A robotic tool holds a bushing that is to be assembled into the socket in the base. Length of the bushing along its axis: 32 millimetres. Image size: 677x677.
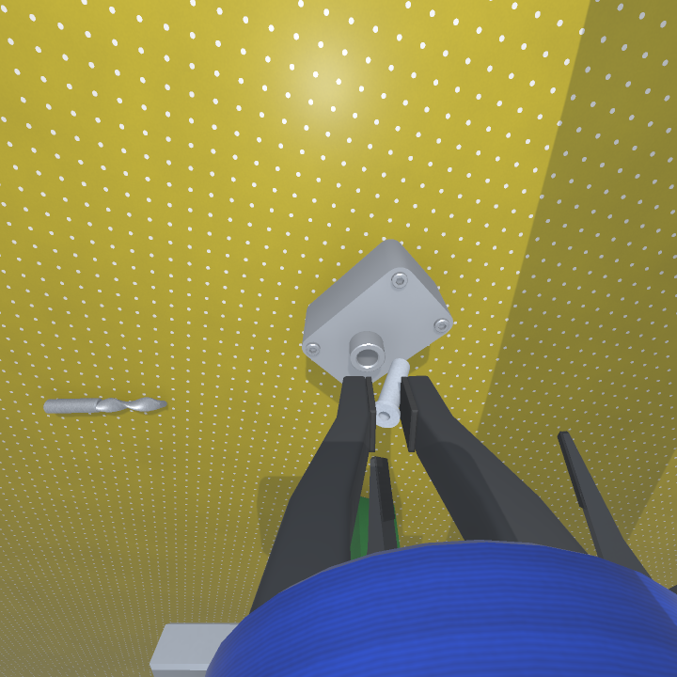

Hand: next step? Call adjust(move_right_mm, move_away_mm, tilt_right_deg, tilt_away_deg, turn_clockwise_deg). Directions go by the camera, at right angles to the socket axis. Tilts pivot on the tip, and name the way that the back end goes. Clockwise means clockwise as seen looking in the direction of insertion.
adjust(-13.3, -4.5, 17, 8, 0)

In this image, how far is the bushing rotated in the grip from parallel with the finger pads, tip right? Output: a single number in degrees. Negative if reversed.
18
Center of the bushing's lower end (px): [400, 366]
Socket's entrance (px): [367, 358]
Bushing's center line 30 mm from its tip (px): [385, 412]
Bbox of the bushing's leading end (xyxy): [391, 358, 410, 374]
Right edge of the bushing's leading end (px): [409, 366]
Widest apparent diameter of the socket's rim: 21 px
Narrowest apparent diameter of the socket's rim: 17 px
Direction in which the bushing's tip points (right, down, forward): [0.31, -0.49, 0.82]
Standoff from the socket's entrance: 0.3 cm
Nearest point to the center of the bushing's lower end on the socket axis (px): [368, 363]
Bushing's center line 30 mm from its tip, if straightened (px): [412, 419]
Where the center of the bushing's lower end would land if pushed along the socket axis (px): [399, 361]
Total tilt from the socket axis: 19 degrees
